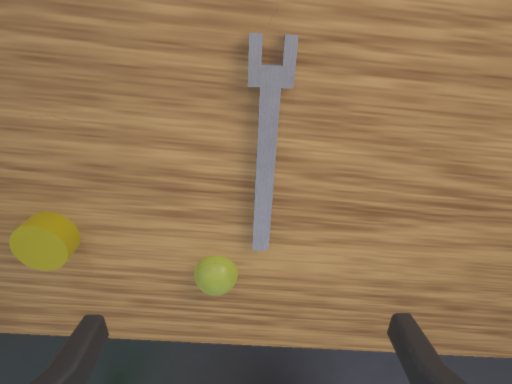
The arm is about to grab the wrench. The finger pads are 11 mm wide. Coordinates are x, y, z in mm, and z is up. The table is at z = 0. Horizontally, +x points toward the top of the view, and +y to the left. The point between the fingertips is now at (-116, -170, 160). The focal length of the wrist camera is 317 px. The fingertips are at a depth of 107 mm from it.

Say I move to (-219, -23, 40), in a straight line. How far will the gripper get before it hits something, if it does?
All the way
